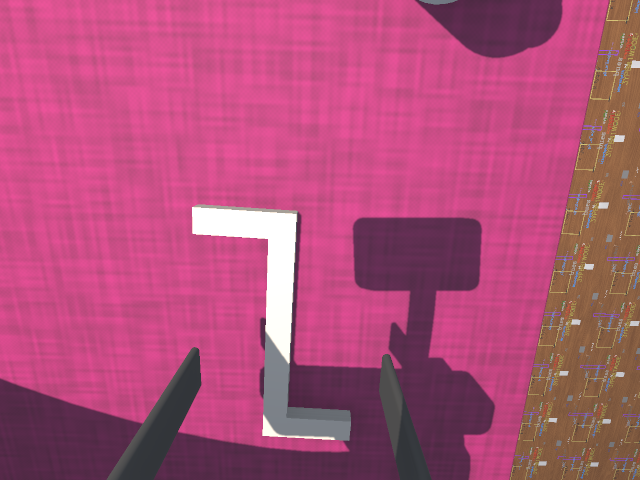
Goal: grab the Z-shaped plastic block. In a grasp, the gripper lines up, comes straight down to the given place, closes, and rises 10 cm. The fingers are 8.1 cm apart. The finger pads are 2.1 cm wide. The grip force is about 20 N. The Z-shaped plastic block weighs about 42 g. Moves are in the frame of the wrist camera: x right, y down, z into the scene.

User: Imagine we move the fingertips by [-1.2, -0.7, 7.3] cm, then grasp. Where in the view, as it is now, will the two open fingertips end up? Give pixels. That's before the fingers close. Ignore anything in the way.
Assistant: [221, 315] and [343, 319]

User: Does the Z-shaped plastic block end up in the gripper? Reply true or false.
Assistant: true
